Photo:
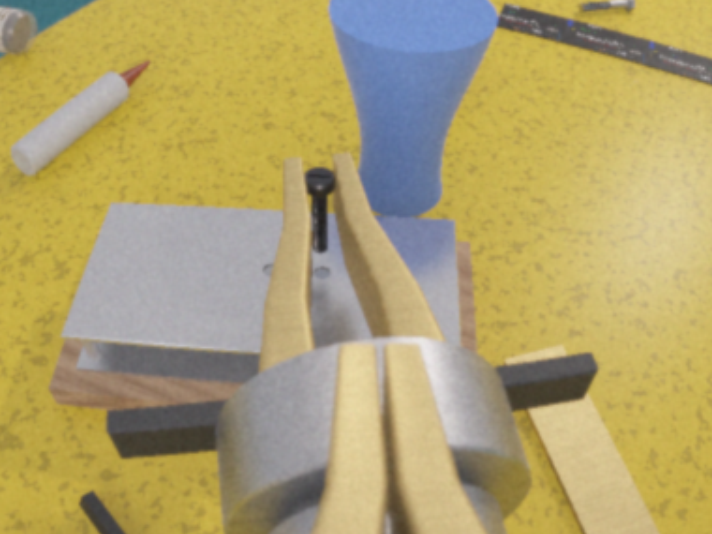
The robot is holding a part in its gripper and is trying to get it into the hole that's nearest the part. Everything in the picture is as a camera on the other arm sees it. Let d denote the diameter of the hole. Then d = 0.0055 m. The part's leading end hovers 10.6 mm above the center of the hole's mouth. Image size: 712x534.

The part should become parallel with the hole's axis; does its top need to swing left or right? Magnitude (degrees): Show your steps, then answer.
Tip at (320,248)
30 mm back along its center line: (319,176)
If it were straight, that would be at (319,176)
The difference has a component of 0.0 px right
At about 3.51 px/mm, that's 0.0 / 3.51 = 0.0 mm
Its top leans asin(0.0 / 30) = 0° that way
Final answer: 0 deg
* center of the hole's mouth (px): (322,272)
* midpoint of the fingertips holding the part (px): (317,183)
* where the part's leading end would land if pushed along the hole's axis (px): (320,270)
